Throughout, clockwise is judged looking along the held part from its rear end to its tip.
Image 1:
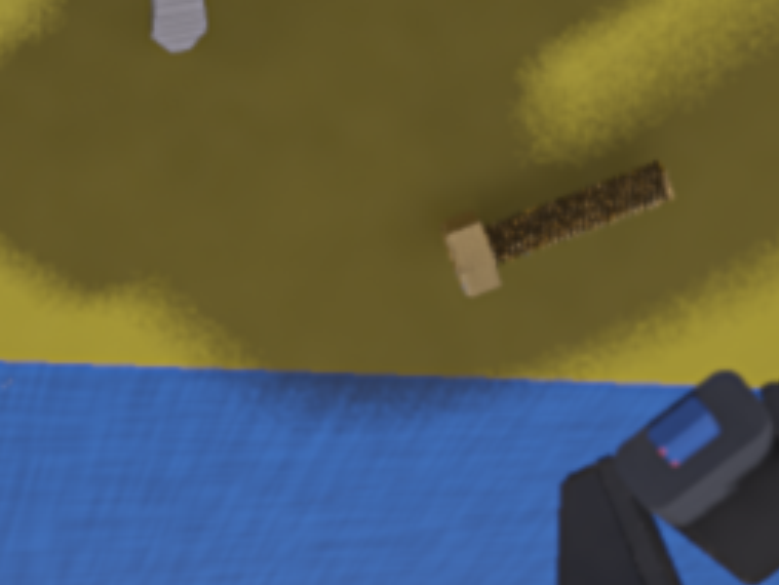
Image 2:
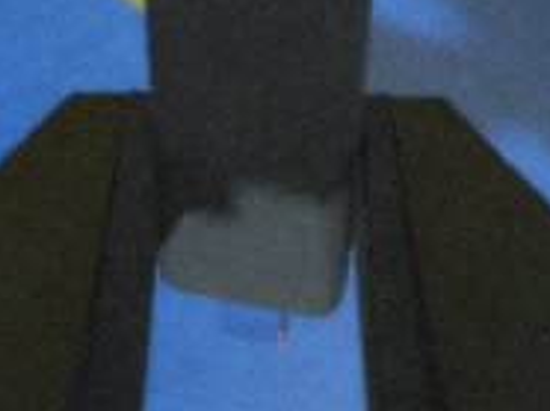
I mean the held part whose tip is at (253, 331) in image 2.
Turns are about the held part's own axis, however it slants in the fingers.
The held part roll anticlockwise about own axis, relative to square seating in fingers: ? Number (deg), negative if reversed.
-14
